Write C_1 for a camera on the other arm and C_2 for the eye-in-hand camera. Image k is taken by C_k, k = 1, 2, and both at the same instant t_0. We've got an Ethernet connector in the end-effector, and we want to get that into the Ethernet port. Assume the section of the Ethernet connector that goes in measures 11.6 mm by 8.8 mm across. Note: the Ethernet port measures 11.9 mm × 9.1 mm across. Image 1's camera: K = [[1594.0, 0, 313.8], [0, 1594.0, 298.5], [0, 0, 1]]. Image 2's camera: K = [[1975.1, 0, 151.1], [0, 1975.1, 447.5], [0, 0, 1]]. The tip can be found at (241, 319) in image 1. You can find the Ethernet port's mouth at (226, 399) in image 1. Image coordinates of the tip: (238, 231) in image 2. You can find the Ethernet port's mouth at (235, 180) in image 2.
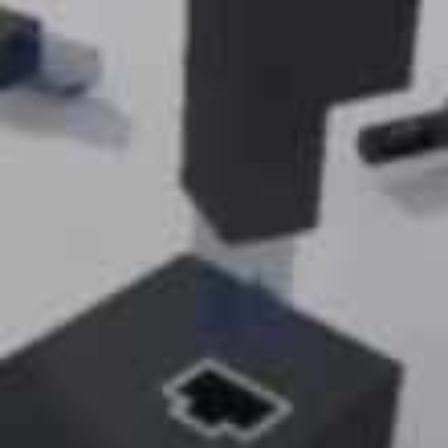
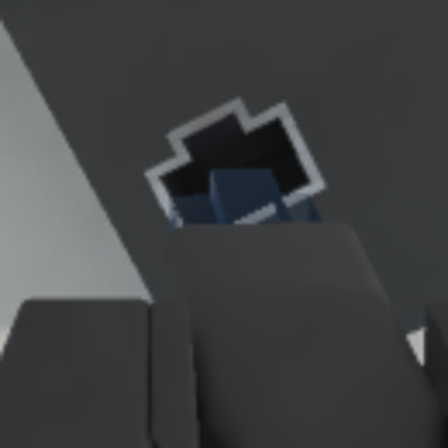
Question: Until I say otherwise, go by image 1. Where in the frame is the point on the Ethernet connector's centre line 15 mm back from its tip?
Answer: (248, 208)
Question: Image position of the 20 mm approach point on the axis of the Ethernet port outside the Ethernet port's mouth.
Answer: (236, 262)
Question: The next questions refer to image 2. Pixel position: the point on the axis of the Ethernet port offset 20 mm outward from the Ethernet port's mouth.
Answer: (255, 252)
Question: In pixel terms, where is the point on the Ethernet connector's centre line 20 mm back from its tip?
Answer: (266, 317)
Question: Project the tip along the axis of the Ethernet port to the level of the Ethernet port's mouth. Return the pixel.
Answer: (227, 189)
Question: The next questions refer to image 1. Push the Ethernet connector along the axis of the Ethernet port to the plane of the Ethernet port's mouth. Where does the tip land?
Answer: (235, 401)
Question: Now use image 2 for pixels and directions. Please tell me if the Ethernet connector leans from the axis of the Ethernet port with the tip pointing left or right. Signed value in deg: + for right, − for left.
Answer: -1
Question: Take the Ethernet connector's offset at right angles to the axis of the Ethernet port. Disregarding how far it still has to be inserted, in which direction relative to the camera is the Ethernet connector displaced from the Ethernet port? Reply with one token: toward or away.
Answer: away
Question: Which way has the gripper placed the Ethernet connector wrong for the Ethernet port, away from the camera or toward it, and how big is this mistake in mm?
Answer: Away from the camera, 1 mm.
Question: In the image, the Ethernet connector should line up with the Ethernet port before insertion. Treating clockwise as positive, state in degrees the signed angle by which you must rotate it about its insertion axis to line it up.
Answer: -27°
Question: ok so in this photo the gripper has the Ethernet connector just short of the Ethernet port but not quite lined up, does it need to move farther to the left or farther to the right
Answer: farther to the right
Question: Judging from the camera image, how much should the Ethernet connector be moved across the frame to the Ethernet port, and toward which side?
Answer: 1 mm toward the right
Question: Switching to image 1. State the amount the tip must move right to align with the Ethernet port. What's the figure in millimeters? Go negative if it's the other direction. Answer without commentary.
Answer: -1
